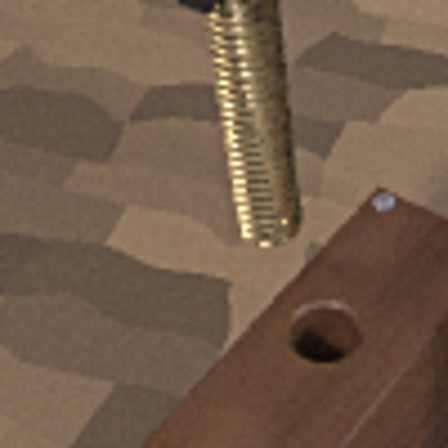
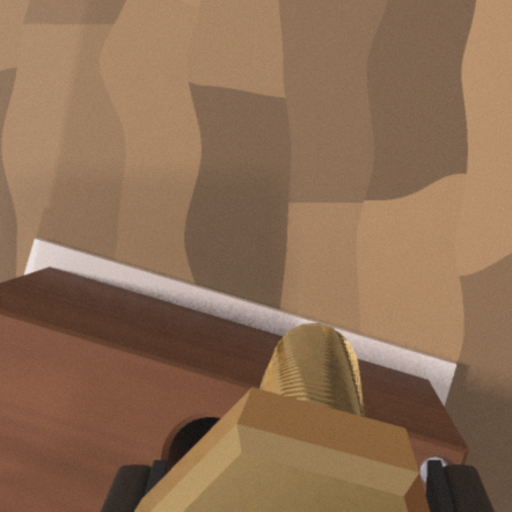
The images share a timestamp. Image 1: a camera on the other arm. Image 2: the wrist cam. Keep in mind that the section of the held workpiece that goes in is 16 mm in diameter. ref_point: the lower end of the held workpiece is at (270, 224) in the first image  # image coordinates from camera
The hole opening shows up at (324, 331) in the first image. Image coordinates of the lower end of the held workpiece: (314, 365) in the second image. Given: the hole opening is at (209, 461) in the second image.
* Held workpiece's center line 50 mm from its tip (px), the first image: (249, 67)
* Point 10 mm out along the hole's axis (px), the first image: (322, 304)
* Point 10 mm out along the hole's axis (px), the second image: (203, 476)
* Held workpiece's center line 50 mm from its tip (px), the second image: (306, 433)
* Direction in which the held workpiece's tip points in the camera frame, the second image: [0.04, 0.02, 1.00]
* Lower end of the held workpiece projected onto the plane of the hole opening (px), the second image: (314, 355)
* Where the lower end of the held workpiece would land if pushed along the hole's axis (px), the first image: (274, 251)
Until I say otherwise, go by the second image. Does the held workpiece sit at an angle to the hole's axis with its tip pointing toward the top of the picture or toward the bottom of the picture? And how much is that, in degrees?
Down, 1 deg
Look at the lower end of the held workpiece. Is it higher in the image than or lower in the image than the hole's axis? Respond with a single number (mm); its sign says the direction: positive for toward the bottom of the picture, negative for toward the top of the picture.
-20.3
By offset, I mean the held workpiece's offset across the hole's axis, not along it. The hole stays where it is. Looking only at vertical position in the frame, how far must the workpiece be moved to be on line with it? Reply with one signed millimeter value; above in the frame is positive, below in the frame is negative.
-20.3 mm
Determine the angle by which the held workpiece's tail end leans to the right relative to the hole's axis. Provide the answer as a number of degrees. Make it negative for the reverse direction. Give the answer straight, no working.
-1
